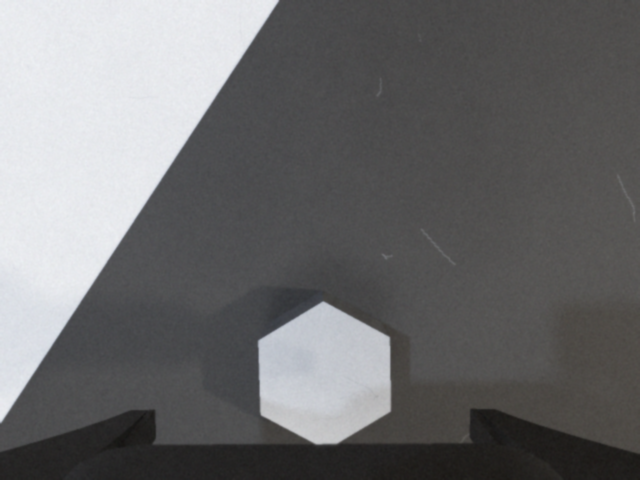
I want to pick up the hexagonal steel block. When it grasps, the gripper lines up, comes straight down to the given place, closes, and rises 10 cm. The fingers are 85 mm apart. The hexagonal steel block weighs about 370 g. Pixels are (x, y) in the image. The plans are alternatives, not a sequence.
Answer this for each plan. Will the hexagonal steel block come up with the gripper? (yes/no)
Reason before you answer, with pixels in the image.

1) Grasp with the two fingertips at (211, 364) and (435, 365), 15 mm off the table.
Way in: clear.
The fingers overlap it by 10 mm from their tips.
Width at the pads: 46 mm
Once gripped, the pads press on it head-on.
Weight: about 370 g
Center of mass: (324, 365), 1 mm horizontally from the middle of where it's gripped
The pads can hold that.
Answer: yes

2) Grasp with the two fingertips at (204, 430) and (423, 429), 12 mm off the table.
Way in: clear.
The fingers overlap it by 13 mm from their tips.
They only catch its edge, so the first finger pushes it aside.
Answer: no

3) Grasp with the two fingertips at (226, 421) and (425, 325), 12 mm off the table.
Way in: clear.
The fingers overlap it by 12 mm from their tips.
Width at the pads: 52 mm
Once gripped, the pads press on it about 10° from head-on.
Weight: about 370 g
Center of mass: (324, 365), 3 mm horizontally from the middle of where it's gripped
The pads can hold that.
Answer: yes

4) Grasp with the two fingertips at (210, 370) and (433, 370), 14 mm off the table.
Way in: clear.
The fingers overlap it by 11 mm from their tips.
Width at the pads: 46 mm
Once gripped, the pads press on it head-on.
Weight: about 370 g
Center of mass: (324, 365), 1 mm horizontally from the middle of where it's gripped
The pads can hold that.
Answer: yes

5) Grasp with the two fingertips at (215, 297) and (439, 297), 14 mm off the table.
Way in: clear.
The fingers overlap it by 11 mm from their tips.
They meet a corner or a slope.
That's too steep for friction to hold.
Answer: no
